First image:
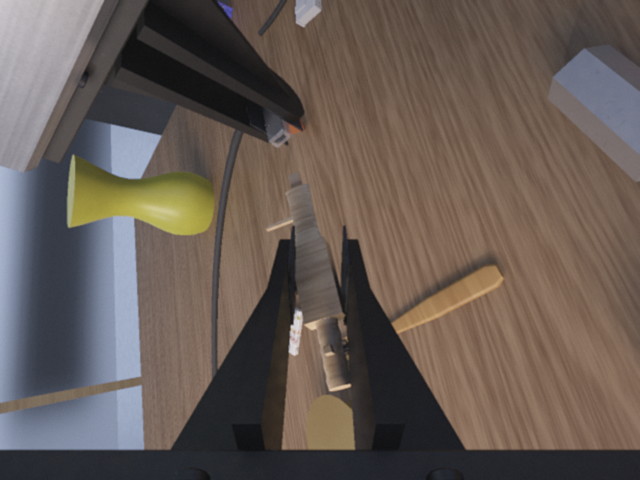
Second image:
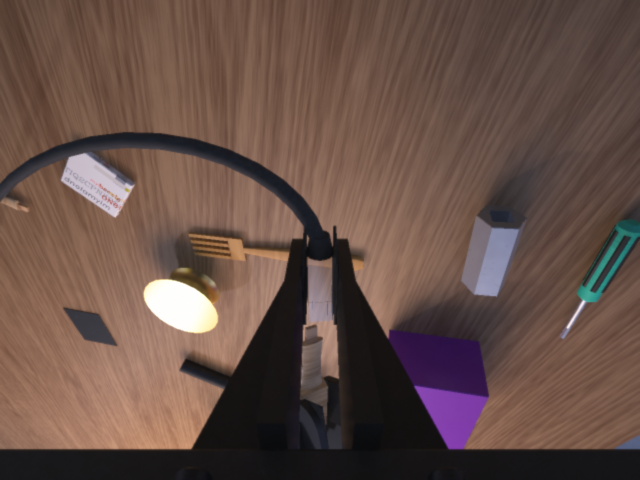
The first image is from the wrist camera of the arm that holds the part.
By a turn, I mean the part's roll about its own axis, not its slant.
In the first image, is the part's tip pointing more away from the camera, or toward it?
away

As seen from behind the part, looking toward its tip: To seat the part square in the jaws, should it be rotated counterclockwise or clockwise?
clockwise

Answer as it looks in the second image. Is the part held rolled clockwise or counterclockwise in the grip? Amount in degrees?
clockwise, 20 degrees

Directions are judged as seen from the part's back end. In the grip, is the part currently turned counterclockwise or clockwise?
counterclockwise
